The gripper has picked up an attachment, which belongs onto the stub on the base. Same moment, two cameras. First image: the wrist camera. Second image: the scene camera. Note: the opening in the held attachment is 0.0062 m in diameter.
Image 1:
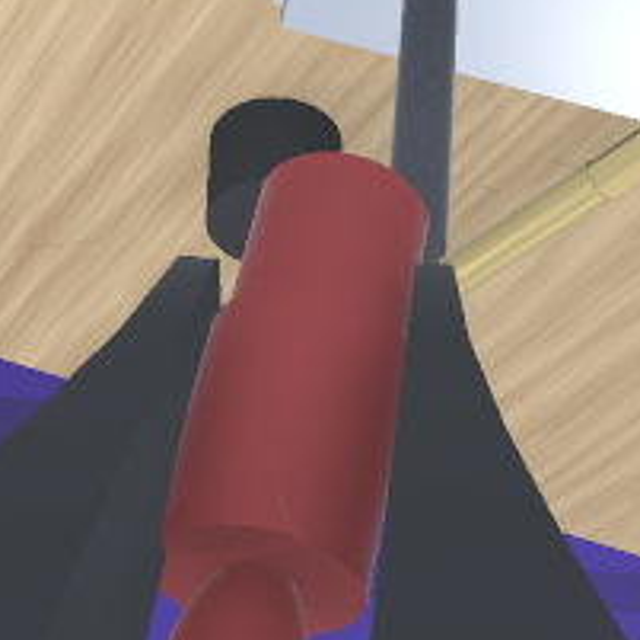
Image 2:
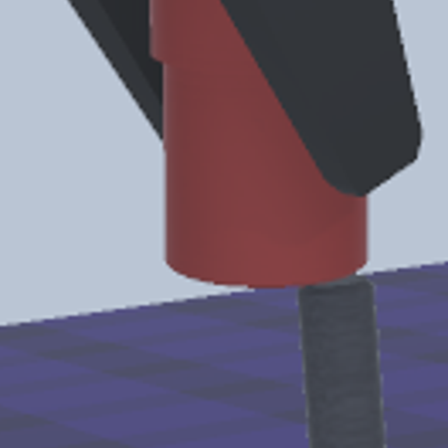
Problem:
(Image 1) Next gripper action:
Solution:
Tilt the attachment's rear end 6° to the right, pivoting on its leading end. Shift the attachment 6.4 mm to the right and 9.2 mm further from the camera. Then guide it straight on.
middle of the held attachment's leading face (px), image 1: (345, 208)
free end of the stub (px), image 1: (415, 252)
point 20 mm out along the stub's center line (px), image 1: (404, 435)
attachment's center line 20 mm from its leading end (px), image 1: (298, 402)
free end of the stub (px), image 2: (334, 279)
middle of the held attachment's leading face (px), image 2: (266, 262)
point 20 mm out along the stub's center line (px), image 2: (314, 10)
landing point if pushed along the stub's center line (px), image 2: (270, 312)
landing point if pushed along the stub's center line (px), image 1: (348, 177)

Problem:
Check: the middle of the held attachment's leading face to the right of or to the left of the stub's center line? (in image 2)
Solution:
left

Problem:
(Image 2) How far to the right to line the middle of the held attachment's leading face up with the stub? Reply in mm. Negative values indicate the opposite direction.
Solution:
4.8
